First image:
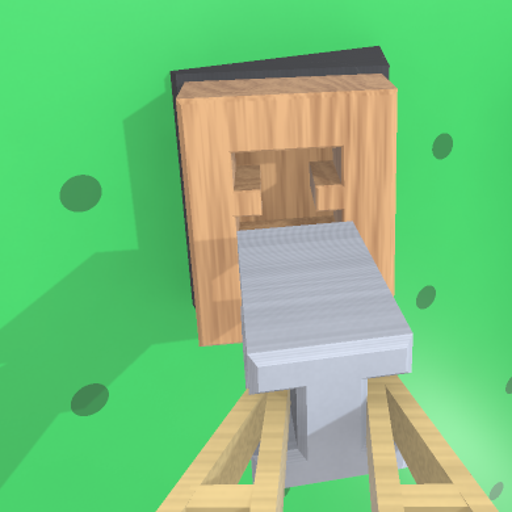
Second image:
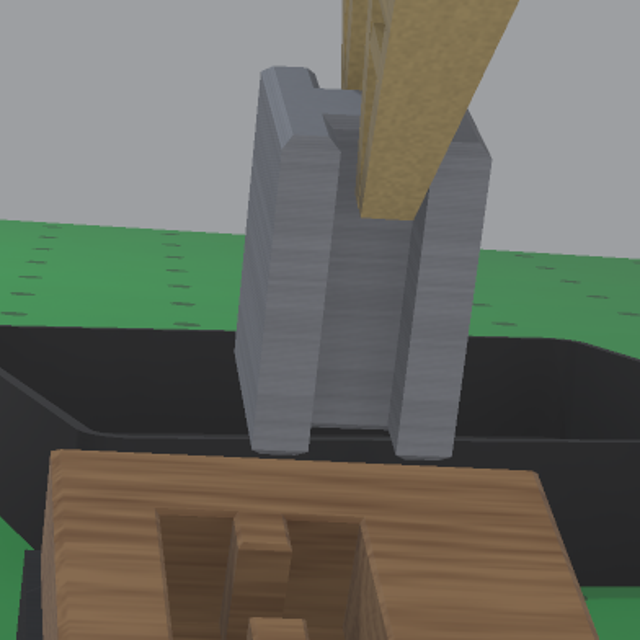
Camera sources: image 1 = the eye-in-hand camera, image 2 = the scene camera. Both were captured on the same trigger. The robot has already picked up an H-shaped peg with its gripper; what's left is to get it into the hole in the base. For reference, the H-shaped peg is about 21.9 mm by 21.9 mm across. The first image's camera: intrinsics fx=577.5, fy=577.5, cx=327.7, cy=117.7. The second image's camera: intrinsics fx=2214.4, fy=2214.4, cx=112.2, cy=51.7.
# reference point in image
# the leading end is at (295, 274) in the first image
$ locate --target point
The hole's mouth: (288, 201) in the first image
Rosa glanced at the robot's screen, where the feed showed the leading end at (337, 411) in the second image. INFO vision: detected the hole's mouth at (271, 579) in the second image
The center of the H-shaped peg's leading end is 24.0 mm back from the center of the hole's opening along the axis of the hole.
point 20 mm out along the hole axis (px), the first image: (294, 243)
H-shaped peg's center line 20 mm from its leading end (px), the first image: (312, 337)
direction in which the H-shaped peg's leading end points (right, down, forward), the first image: [-0.19, -0.25, 0.95]
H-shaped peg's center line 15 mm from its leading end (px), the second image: (351, 293)
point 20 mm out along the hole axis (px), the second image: (292, 438)
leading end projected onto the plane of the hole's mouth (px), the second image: (311, 581)
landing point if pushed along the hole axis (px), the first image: (289, 220)
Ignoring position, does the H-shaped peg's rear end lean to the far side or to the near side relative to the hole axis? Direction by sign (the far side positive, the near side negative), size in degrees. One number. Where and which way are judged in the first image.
-1
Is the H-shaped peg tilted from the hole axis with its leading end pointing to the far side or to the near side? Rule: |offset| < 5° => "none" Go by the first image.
none
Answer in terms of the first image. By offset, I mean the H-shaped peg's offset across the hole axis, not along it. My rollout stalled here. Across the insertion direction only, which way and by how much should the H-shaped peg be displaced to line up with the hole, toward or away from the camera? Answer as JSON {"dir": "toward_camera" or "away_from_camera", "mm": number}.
{"dir": "toward_camera", "mm": 4.7}
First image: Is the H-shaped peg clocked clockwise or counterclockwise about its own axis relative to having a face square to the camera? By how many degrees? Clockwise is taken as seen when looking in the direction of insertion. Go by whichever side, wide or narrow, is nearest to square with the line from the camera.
12° clockwise
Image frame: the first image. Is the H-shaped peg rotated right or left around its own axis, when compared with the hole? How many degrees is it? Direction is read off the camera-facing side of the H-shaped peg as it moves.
1° right
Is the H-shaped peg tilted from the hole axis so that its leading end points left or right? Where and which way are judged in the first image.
left
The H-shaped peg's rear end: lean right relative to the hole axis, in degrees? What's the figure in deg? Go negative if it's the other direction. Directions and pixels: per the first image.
4
